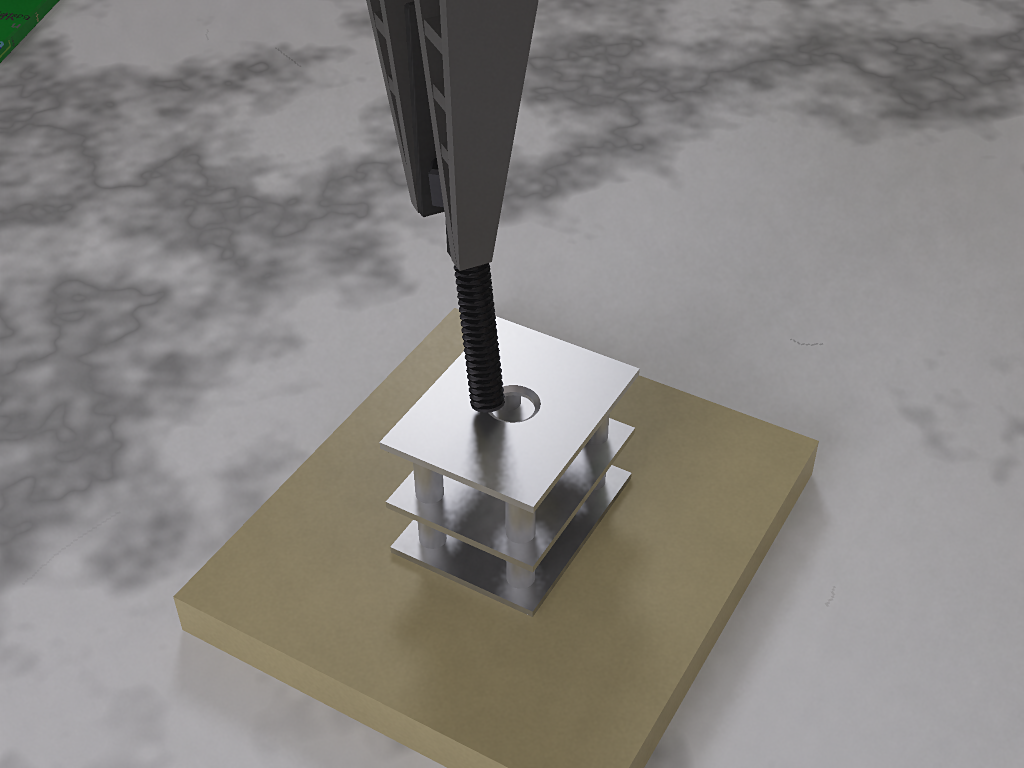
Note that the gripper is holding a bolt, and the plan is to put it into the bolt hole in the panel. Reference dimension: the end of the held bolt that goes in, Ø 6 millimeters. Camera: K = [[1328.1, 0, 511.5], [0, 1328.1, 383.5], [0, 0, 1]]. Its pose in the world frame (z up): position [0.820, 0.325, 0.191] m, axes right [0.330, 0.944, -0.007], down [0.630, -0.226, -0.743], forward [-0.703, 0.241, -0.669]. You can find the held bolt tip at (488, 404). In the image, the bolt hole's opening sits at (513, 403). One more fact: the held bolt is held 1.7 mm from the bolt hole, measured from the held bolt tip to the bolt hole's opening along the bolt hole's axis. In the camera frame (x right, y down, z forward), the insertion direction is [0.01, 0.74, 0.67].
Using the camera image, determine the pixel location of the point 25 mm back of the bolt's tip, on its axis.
(472, 269)

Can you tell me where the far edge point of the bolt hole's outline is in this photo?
(512, 388)

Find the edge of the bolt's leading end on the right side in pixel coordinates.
(504, 403)

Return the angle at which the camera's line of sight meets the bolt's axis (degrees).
60 degrees

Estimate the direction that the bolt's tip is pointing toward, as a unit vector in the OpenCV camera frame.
[0.09, 0.87, 0.49]

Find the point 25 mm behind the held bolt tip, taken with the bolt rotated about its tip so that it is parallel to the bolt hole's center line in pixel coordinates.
(485, 287)

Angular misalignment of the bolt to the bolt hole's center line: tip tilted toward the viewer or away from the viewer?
toward

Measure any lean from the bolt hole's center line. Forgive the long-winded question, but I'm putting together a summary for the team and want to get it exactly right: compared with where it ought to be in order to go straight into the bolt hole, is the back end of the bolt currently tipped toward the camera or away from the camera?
Away

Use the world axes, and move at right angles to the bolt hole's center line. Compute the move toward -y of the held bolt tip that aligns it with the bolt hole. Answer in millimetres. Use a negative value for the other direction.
-5

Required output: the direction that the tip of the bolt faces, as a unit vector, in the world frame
[0.23, 0.01, -0.97]

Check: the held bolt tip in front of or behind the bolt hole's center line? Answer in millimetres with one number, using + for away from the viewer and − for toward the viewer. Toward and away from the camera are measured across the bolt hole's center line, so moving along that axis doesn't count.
-2

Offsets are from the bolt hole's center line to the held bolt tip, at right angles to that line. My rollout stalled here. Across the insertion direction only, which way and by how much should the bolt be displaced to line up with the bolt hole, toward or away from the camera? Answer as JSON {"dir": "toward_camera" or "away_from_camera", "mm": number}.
{"dir": "away_from_camera", "mm": 2}

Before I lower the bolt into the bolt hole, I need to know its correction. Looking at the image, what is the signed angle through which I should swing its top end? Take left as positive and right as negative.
-5°

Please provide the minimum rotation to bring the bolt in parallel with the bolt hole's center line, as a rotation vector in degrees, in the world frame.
[-1, 13, 0]
